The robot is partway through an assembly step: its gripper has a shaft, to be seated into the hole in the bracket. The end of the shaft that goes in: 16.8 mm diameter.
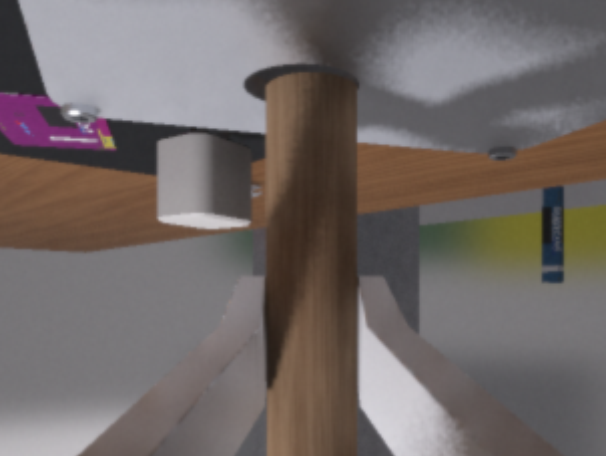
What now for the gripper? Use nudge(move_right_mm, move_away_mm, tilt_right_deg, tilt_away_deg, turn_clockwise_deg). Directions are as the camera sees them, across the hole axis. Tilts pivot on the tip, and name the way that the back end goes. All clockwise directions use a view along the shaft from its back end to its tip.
nudge(-1.8, -1.0, 0, 0, 0)

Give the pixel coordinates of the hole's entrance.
[301, 87]

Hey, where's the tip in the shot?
[311, 89]

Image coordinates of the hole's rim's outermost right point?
[359, 87]

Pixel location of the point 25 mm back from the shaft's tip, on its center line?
[311, 226]

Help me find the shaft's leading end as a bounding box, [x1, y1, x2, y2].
[265, 72, 357, 105]

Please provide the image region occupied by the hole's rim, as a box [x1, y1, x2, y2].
[243, 63, 359, 106]

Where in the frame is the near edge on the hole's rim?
[301, 63]

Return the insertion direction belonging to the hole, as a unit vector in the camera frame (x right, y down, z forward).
[0.00, -1.00, -0.01]

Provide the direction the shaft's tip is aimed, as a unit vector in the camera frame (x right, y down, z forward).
[0.00, -1.00, -0.01]

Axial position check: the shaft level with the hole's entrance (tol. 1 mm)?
yes

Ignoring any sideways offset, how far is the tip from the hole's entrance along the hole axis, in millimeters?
0 mm

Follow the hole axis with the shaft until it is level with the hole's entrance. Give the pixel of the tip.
[311, 89]

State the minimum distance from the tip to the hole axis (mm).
2
